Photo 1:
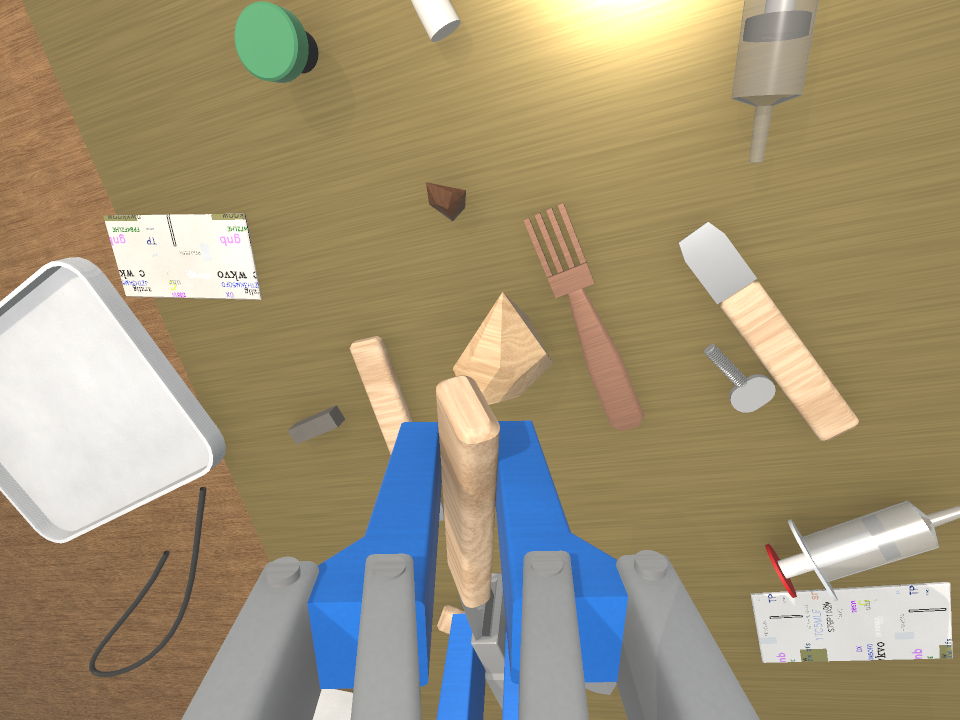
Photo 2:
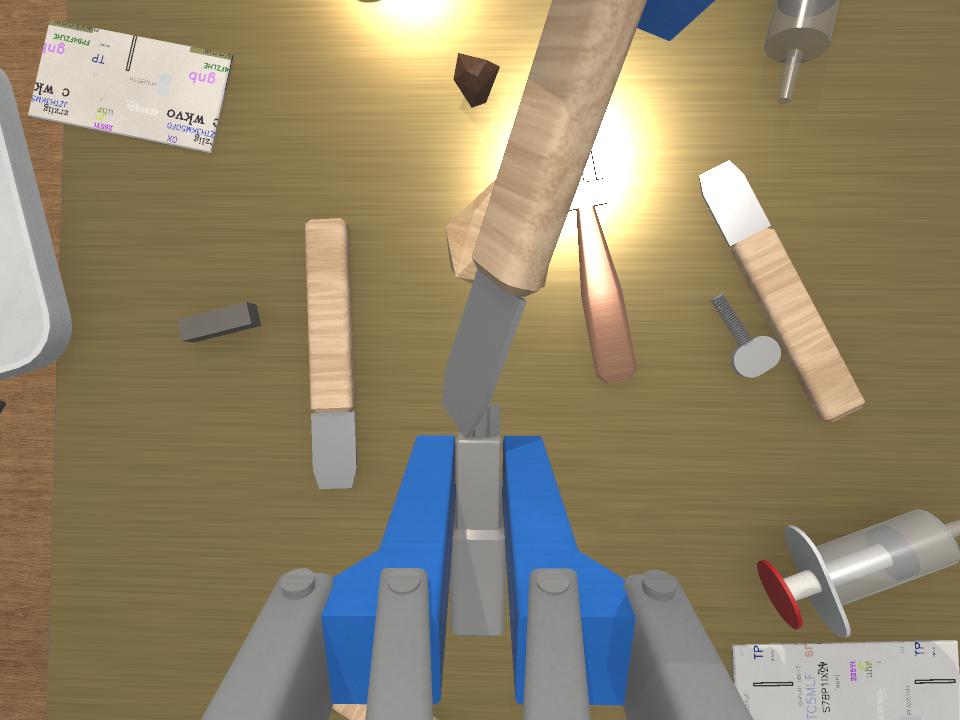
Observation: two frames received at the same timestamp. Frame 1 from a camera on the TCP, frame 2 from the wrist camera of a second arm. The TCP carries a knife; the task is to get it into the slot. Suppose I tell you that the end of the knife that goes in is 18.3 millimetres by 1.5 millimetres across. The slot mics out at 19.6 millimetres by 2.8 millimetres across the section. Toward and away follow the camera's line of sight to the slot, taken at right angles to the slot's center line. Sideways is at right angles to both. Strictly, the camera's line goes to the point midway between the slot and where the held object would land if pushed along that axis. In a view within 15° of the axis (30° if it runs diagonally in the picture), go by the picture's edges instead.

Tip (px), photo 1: (469, 620)
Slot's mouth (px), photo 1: (488, 606)
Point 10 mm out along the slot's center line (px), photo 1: (480, 589)
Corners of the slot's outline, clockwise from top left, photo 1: (487, 580), (495, 580), (488, 634), (480, 634)
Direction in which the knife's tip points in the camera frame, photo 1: [-0.01, 0.71, 0.70]
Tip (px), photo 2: (454, 419)
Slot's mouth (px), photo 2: (480, 419)
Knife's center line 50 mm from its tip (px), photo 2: (533, 187)
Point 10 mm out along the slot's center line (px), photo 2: (480, 376)
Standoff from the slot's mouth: 2 mm
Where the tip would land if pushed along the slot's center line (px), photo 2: (454, 428)
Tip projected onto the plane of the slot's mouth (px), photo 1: (470, 623)
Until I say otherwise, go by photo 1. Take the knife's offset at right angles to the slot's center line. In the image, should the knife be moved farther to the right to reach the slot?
Yes
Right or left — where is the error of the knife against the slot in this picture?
Left
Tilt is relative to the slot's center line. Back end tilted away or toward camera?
toward
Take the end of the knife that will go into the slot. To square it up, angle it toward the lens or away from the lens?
Toward the lens
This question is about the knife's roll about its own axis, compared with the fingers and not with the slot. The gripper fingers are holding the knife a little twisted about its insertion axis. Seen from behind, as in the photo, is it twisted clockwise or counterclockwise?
Counterclockwise
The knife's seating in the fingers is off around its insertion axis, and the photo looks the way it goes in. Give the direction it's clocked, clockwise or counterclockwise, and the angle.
counterclockwise, 21°
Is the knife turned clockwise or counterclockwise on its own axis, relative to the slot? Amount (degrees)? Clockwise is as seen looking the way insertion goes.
Counterclockwise, 29°
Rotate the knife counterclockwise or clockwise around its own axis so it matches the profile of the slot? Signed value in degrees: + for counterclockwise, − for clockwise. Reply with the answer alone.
-29
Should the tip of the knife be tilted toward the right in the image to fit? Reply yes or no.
yes
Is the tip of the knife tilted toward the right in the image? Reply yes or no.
no
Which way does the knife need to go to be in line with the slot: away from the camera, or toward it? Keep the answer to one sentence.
It needs to go away from the camera.
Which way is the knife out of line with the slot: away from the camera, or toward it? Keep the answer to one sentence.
It is out of line toward the camera.
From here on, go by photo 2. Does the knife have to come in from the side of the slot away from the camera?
No
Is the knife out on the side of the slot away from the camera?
No
